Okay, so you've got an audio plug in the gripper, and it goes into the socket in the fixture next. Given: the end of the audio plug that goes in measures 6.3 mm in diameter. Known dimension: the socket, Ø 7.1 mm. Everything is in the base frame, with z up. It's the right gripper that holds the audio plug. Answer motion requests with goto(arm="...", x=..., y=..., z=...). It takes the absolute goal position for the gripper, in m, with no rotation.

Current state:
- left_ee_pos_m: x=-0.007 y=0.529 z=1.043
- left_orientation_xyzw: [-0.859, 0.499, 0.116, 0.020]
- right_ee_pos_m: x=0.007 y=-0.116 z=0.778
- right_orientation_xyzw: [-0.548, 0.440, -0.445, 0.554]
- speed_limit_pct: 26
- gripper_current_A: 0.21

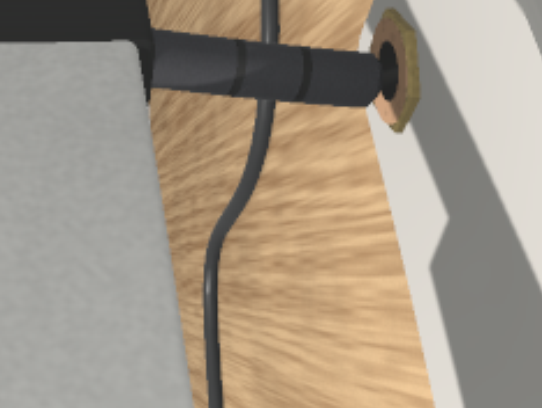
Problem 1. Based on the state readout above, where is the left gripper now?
x=-0.007 y=0.529 z=1.043
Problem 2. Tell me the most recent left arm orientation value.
[-0.859, 0.499, 0.116, 0.020]
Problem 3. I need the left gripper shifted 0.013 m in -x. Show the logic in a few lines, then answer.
Now at x=-0.007 y=0.529 z=1.043
Move by x=-0.013 y=0.000 z=0.000
x: -0.007 - 0.013 = -0.020
y: 0.529 + 0.000 = 0.529
z: 1.043 + 0.000 = 1.043
Answer: goto(arm="left", x=-0.020, y=0.529, z=1.043)
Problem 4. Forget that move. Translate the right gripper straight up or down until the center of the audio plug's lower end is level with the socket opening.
goto(arm="right", x=0.007, y=-0.116, z=0.776)
